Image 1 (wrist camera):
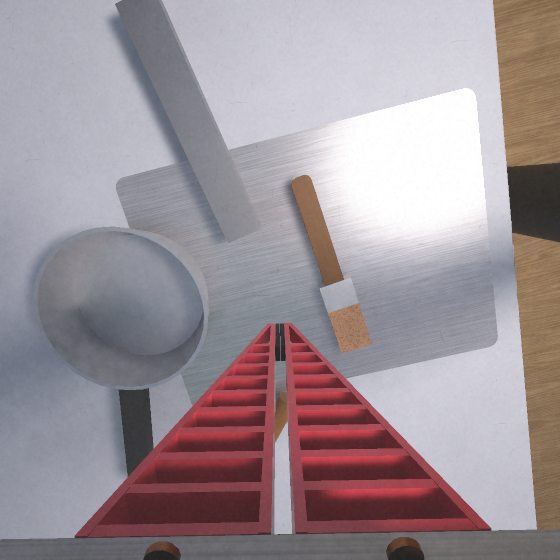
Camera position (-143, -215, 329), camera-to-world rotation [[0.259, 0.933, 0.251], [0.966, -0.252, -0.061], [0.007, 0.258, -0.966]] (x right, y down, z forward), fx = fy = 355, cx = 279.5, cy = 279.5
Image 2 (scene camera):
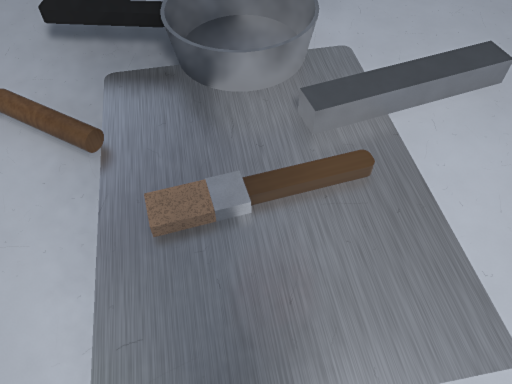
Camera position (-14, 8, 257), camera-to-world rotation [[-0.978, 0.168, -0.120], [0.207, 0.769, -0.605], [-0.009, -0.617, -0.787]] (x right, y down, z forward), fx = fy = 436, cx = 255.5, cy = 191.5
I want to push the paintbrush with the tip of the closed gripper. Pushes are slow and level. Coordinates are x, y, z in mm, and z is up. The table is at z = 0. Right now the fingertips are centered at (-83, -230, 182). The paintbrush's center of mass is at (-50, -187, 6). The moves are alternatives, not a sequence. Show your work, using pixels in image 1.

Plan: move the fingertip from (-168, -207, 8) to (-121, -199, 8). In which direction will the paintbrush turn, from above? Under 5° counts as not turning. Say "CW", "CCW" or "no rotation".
Center of mass: (332, 276)
Path: (278, 154) to (300, 205)
The line of the push goes through the center of mass.
That leaves almost no lever to turn it.
Answer: no rotation

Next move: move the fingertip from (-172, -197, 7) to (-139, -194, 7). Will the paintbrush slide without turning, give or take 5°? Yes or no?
Center of mass: (332, 276)
Path: (288, 145) to (301, 183)
The line of the push goes through the center of mass.
That leaves almost no lever to turn it.
Answer: Yes

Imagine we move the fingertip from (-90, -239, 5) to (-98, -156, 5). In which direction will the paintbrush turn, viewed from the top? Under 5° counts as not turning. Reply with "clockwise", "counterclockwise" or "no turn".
Center of mass: (332, 276)
Path: (267, 250) to (353, 217)
Looking along the push, its line passes 45 mm left of the center of mass.
Pushing on the left turns it clockwise.
Answer: clockwise
